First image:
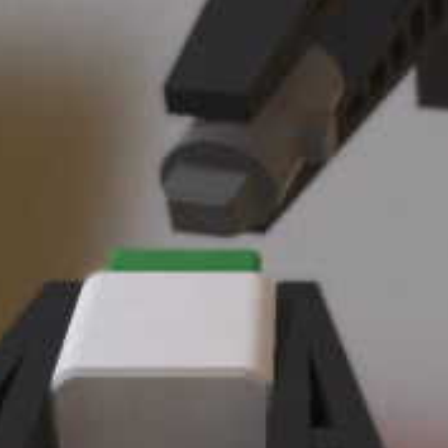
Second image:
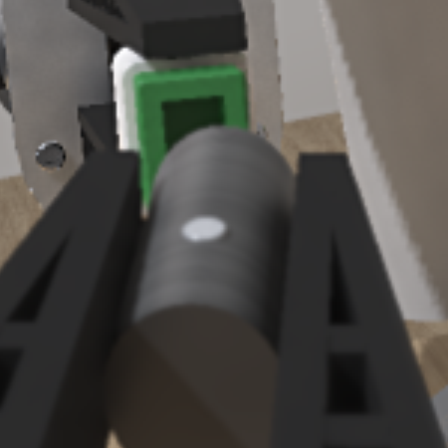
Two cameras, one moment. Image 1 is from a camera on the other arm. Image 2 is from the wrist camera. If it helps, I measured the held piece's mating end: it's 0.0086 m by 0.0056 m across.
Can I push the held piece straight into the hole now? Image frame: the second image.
Not yet. Tilt the held piece's rear end 10 degrees to the right and 19 degrees toward the top of the picture, pivoting on its tip. Roll it 3 degrees anticlockwise, as seen from its rear end. Move the held piece 1 mm to the left and 1 mm toward the bottom of the picture. Then guide it straight in.

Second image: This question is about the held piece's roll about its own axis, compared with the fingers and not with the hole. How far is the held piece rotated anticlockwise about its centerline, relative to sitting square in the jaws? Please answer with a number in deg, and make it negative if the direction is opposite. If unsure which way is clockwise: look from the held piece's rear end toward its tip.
0
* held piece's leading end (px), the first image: (197, 219)
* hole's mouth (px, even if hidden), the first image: (187, 299)
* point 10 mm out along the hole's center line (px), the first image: (195, 252)
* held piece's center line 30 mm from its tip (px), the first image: (285, 82)
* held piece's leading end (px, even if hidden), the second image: (233, 169)
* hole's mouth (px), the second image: (196, 144)
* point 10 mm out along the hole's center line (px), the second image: (206, 159)
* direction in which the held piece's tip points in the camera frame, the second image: [0.01, -0.38, 0.92]
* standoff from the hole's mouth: 21 mm
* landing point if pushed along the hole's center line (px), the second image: (209, 137)
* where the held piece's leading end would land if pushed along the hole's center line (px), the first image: (181, 312)

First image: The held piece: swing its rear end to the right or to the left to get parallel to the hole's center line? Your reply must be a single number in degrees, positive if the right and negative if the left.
-15

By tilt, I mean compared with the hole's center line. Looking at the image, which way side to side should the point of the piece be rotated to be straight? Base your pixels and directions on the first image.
Right
